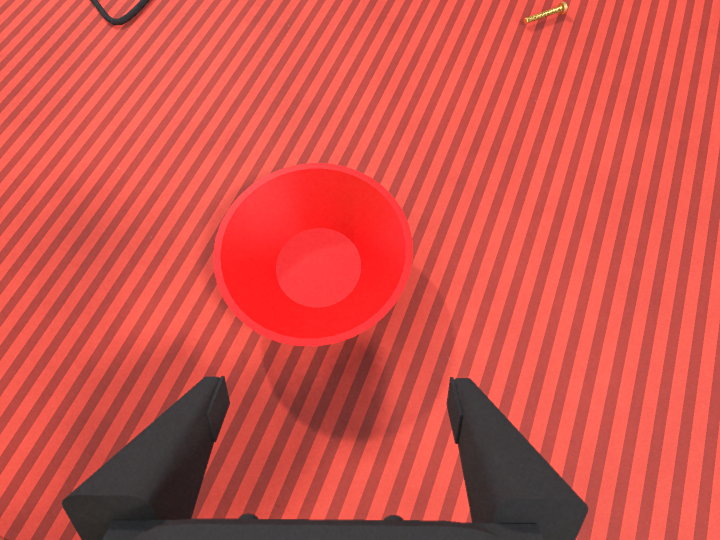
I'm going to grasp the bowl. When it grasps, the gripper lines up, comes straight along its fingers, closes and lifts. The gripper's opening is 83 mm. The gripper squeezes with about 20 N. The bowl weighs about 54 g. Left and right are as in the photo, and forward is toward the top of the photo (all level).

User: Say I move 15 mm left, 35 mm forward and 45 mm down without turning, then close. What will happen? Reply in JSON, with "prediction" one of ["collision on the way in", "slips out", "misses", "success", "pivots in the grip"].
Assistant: {"prediction": "slips out"}
